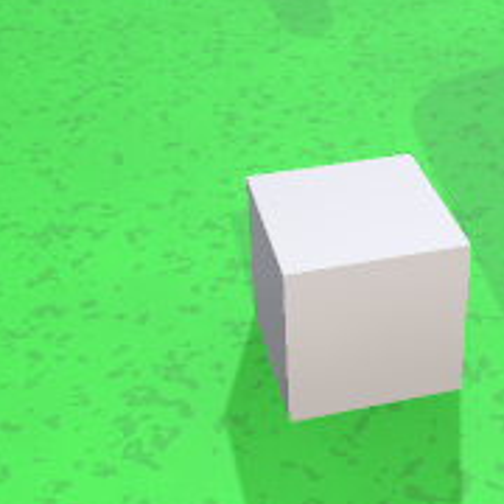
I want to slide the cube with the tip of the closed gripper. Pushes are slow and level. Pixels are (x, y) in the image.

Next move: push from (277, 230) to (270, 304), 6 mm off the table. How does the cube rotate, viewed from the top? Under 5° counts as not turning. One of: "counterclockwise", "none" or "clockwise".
counterclockwise
